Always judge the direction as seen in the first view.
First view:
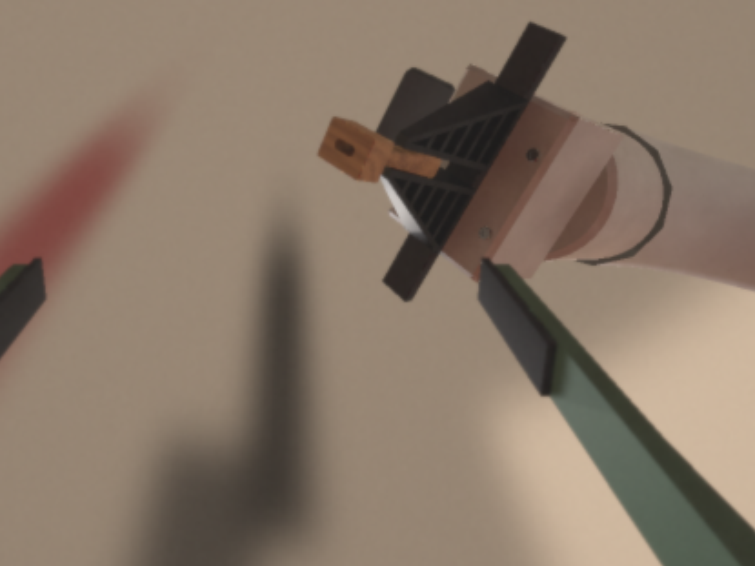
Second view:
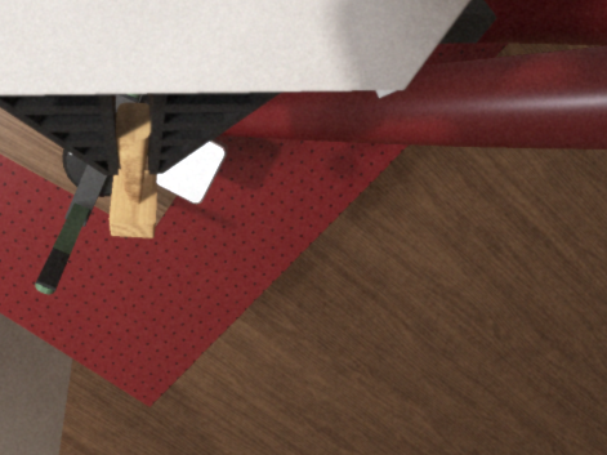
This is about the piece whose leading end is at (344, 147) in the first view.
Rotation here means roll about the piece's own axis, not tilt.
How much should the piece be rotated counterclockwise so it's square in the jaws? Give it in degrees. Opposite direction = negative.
-5
